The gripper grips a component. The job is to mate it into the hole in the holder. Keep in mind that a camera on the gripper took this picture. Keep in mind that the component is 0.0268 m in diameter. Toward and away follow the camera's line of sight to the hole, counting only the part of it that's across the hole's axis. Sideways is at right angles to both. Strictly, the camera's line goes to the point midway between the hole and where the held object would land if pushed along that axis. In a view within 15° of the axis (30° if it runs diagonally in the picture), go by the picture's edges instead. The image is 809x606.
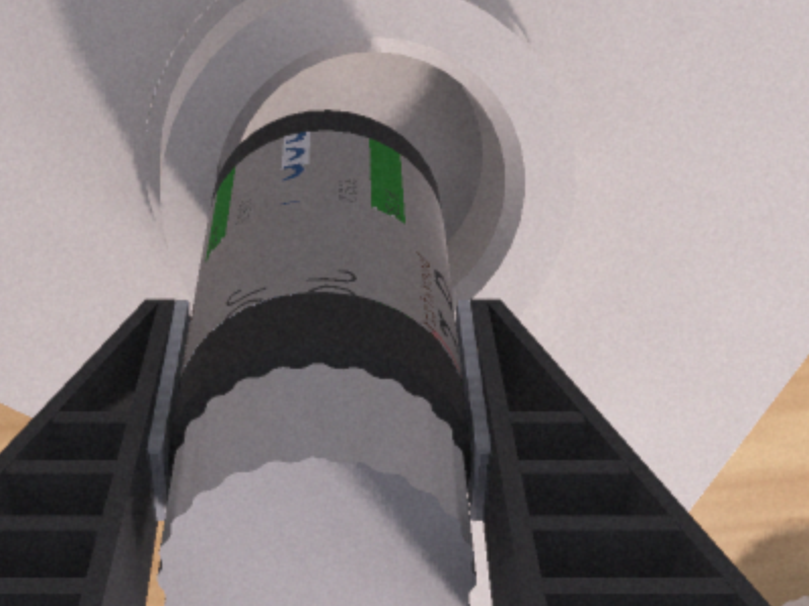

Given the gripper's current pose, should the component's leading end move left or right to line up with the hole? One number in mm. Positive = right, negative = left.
5.5

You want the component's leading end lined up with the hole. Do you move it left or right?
right

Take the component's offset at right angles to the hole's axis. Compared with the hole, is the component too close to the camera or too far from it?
Too close

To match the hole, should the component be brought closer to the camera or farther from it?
Farther

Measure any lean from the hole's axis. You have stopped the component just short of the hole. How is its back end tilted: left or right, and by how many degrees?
Left, 11°

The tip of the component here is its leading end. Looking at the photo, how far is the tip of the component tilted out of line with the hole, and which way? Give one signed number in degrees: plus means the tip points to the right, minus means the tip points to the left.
11°

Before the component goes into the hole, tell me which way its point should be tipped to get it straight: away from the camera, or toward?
Away

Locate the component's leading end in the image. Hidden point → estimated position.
(326, 206)

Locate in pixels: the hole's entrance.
(372, 195)

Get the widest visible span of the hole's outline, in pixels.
281

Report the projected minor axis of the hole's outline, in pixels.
265

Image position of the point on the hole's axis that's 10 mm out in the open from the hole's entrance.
(384, 220)

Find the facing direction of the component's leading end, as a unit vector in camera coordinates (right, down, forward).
[0.00, -0.56, 0.83]

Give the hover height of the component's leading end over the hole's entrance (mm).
4.3

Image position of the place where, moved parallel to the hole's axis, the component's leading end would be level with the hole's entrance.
(322, 196)

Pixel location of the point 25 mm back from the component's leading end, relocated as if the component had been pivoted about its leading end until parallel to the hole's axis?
(355, 278)
